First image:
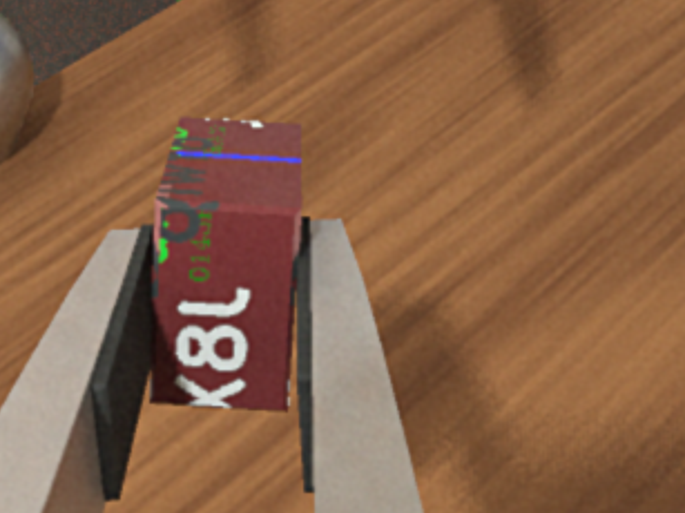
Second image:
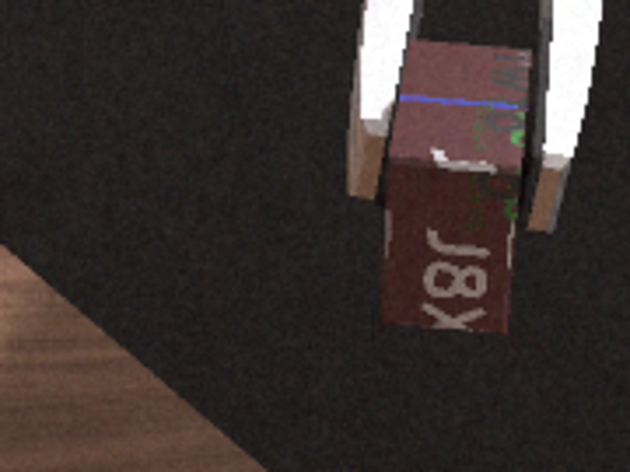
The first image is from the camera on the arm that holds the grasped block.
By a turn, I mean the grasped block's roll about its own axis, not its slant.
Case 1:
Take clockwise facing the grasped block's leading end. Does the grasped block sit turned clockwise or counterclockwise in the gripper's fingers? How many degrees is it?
Counterclockwise, 7°
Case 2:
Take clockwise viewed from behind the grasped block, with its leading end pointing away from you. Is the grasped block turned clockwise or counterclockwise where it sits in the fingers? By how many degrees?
Clockwise, 7°
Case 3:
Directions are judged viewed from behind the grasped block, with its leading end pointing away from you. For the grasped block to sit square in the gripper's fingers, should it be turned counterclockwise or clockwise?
Counterclockwise
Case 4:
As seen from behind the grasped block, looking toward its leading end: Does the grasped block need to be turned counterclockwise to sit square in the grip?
Yes
